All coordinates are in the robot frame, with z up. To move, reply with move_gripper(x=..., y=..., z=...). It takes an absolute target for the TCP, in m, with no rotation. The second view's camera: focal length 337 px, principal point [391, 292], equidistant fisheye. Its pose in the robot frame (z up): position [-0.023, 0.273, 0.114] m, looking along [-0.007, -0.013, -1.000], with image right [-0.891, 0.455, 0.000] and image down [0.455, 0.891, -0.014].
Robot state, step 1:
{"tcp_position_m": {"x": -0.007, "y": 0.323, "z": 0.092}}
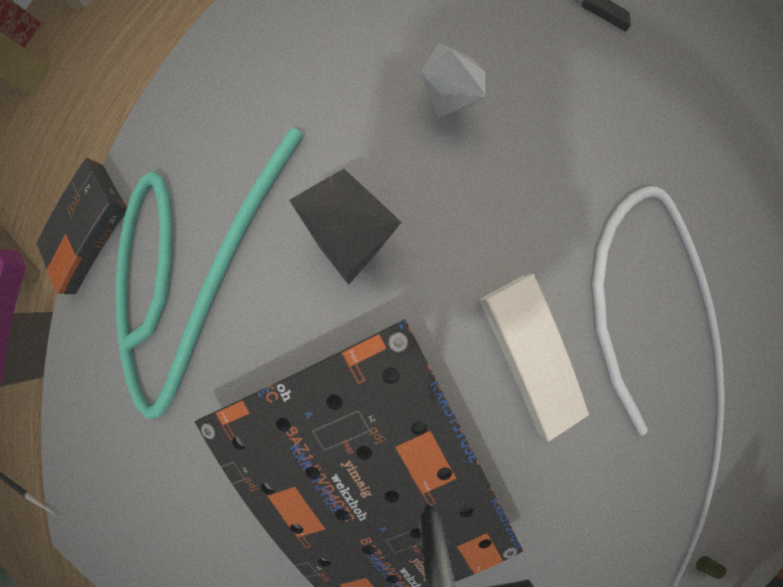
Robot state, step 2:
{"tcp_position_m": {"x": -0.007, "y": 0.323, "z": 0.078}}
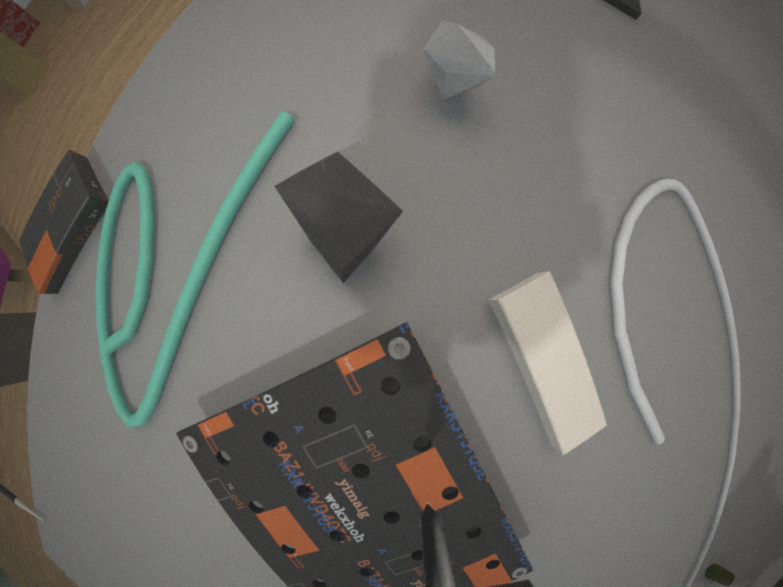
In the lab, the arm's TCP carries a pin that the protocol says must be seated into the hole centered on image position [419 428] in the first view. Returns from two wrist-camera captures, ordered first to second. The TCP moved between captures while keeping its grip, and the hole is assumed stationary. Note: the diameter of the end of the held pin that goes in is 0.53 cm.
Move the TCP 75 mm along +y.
move_gripper(x=-0.007, y=0.398, z=0.078)

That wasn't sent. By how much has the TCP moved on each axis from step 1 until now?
{"x": 0.000, "y": 0.000, "z": -0.014}
